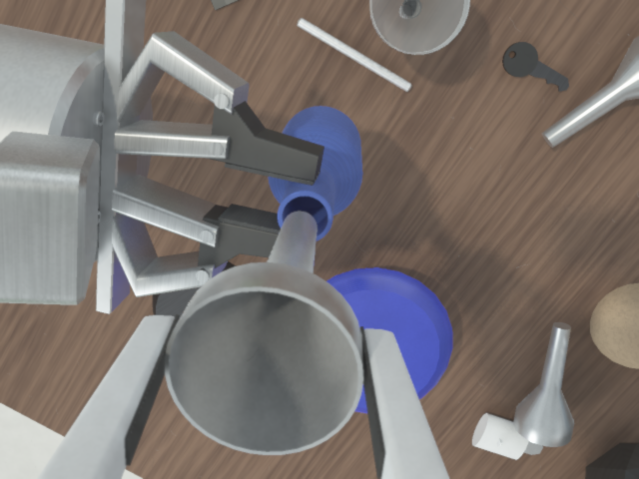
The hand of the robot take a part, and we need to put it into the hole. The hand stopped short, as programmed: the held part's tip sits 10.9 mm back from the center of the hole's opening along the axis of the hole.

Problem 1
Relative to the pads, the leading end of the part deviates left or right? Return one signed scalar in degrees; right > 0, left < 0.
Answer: 4
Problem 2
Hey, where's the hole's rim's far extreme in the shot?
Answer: (300,238)
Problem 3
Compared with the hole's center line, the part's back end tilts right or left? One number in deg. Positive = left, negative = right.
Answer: 0
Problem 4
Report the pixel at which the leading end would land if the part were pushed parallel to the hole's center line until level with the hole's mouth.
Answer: (302,214)
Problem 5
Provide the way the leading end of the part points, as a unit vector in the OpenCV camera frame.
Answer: [0.06, -0.37, 0.93]
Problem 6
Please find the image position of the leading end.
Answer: (300,227)
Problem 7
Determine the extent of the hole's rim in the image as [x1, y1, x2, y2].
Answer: [282, 195, 328, 239]
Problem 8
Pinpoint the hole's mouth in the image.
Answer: (305,217)
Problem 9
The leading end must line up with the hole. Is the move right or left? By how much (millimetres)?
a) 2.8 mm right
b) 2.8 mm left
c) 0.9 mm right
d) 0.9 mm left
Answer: c
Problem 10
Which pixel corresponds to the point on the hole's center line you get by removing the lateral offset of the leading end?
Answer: (302,230)
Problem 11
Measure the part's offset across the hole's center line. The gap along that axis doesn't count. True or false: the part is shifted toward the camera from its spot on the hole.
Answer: True
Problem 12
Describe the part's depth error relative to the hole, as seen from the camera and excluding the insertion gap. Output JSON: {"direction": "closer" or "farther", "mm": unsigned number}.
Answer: {"direction": "closer", "mm": 0.8}
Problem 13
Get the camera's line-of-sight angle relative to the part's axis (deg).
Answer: 21°
